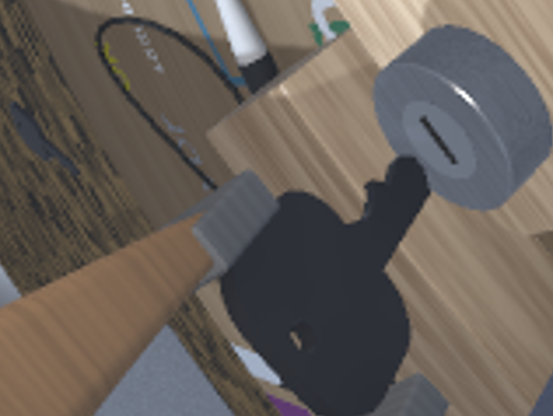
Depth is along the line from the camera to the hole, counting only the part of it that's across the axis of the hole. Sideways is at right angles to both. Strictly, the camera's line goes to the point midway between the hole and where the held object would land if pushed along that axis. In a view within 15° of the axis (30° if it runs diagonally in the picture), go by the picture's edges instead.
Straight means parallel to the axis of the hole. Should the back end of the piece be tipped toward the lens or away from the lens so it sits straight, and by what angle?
Away from the lens, 27°
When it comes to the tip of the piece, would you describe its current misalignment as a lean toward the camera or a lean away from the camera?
Away
